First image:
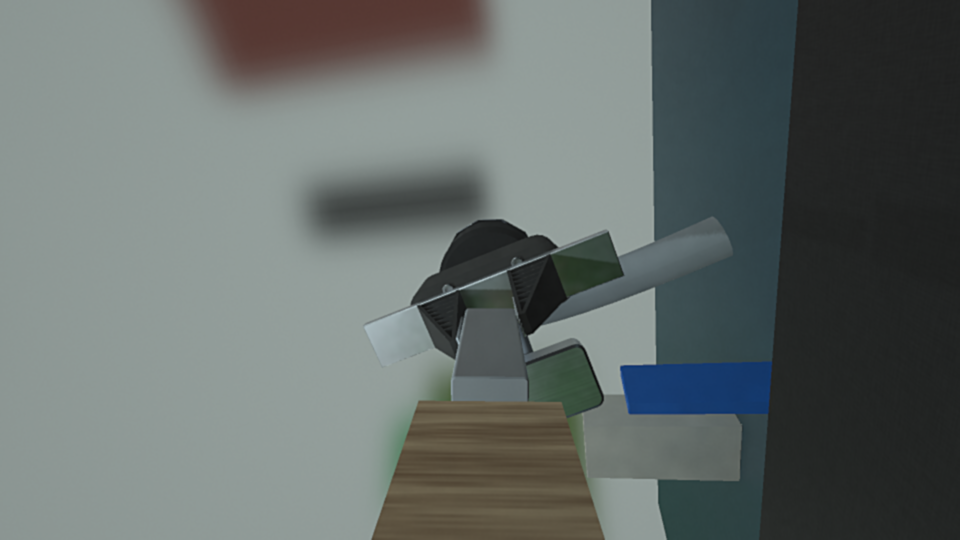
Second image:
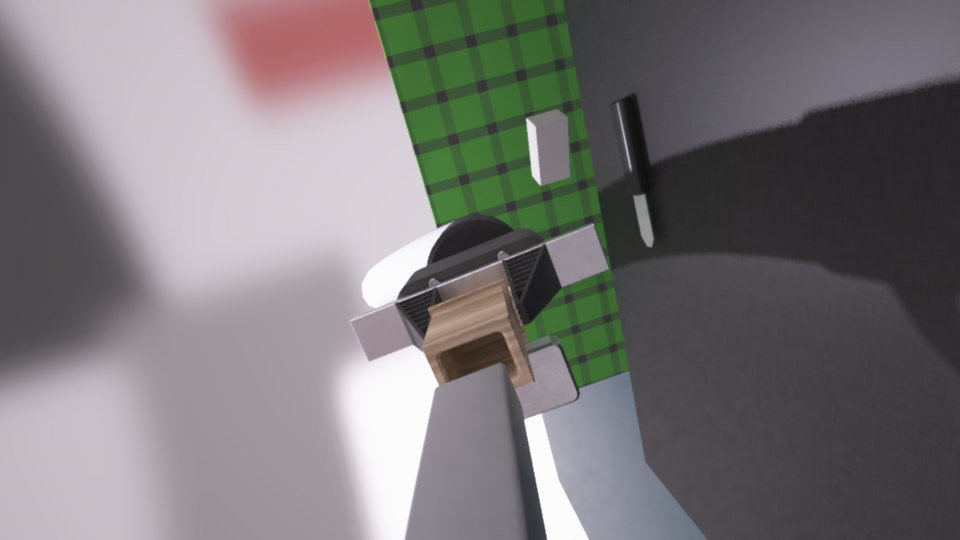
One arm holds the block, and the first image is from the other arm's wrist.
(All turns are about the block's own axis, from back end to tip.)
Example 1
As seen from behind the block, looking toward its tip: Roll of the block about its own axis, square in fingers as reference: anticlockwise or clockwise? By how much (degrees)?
22 deg anticlockwise

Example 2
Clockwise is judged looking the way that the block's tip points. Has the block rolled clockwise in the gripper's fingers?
no

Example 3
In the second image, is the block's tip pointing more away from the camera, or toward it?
away

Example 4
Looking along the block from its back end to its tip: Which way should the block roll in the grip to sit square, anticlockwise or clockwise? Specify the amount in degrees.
22 deg clockwise

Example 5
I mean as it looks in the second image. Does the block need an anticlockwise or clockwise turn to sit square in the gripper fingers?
clockwise

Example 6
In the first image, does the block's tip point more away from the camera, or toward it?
toward
